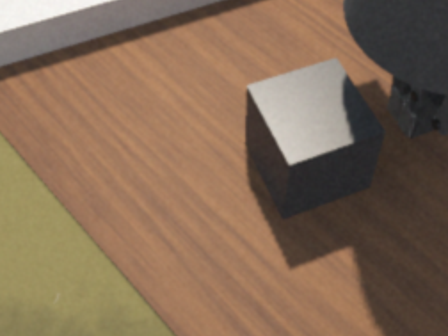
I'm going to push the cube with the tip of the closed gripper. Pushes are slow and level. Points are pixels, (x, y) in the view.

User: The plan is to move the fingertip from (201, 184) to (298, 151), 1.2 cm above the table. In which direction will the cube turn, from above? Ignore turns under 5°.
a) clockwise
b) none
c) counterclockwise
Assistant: b
